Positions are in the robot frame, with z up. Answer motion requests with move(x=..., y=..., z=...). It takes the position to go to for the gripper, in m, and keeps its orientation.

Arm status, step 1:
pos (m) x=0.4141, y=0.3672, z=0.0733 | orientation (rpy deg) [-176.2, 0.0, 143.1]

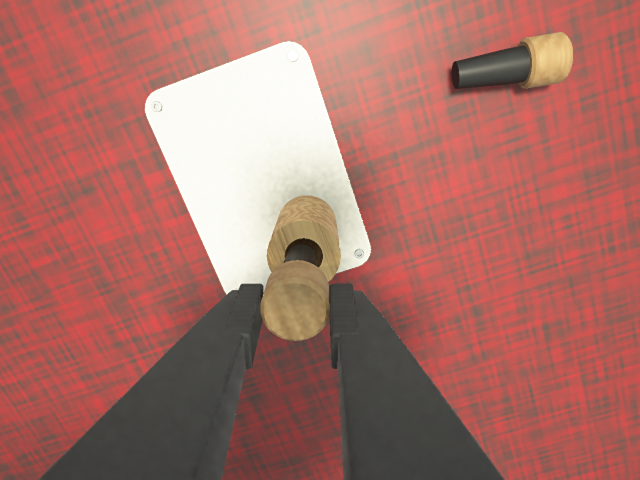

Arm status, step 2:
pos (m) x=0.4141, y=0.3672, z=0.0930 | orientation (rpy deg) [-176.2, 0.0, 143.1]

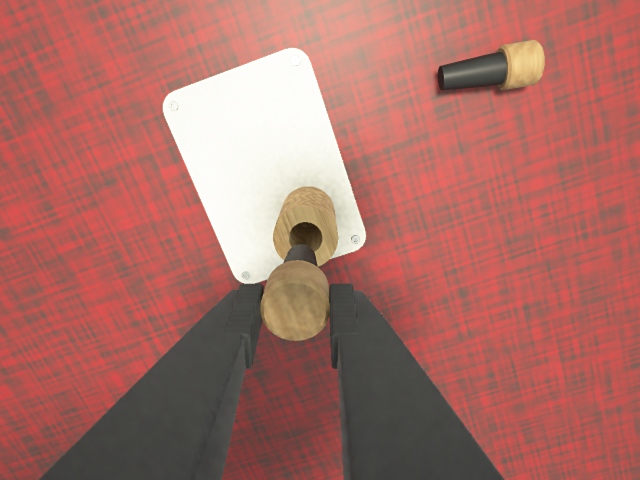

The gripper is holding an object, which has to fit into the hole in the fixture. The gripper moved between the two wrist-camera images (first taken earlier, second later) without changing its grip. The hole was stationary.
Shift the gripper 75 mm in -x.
move(x=0.3391, y=0.3672, z=0.0930)
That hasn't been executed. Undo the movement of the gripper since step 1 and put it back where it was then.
move(x=0.4141, y=0.3672, z=0.0733)
